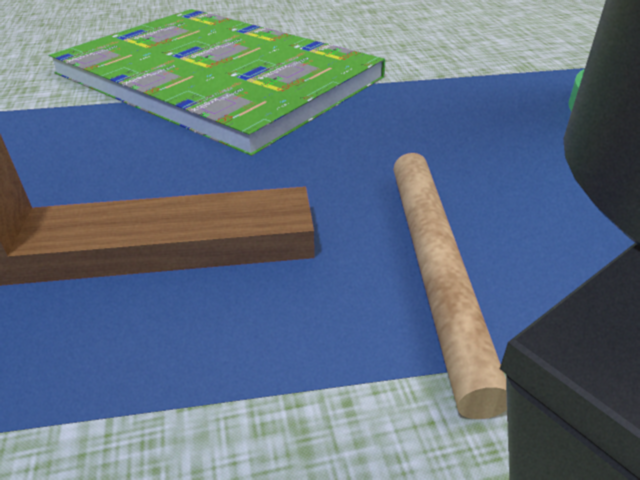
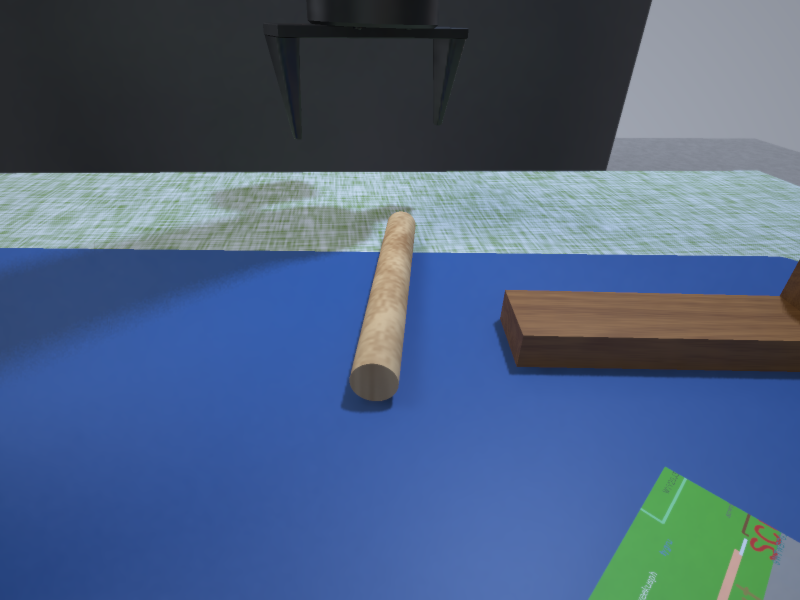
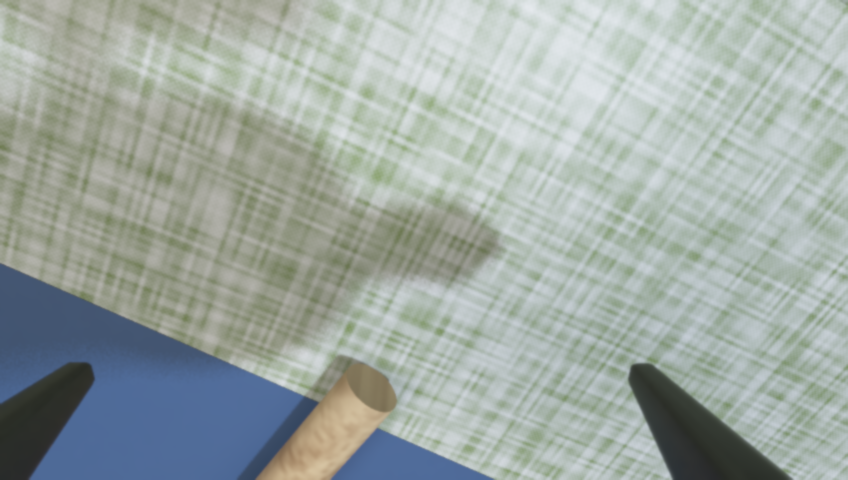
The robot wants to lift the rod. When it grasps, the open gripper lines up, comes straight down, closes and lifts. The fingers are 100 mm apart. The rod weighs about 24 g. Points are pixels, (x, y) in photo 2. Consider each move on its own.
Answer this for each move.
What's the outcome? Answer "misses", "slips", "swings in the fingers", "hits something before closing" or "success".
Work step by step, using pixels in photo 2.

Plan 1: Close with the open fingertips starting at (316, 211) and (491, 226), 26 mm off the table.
Way in: clear.
Between the pads: nothing. They close 8 mm short of it.
Answer: misses

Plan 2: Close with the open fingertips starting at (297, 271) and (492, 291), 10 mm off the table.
Way in: clear.
The fingers overlap it by 8 mm from their tips.
Width at the pads: 17 mm
Once gripped, the pads press on it about 5° from head-on.
Weight: about 24 g
Center of mass: (391, 282), 1 mm horizontally from the middle of where it's gripped
The pads can hold that.
Answer: success

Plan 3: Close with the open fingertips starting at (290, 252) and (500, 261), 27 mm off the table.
Way in: clear.
Between the pads: nothing. They close 9 mm short of it.
Answer: misses

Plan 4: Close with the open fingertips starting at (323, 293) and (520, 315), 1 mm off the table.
Way in: a finger hits the stepped block at (532, 291).
Answer: hits something before closing
